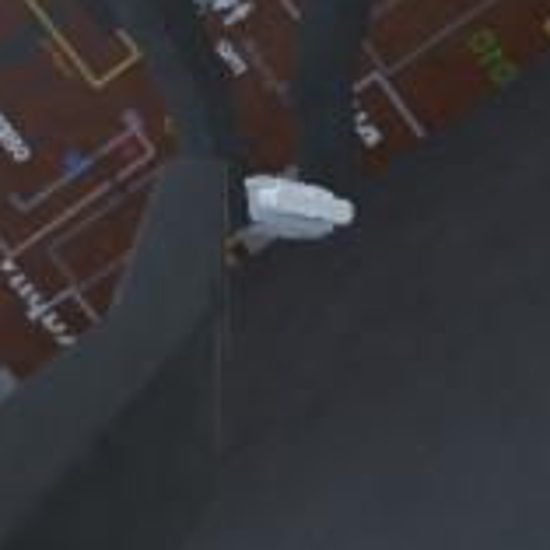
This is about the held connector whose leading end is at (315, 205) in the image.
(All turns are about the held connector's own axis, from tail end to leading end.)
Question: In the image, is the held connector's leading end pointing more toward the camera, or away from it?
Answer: Toward
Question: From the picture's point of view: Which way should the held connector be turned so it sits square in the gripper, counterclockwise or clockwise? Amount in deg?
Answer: Counterclockwise, 16.9°
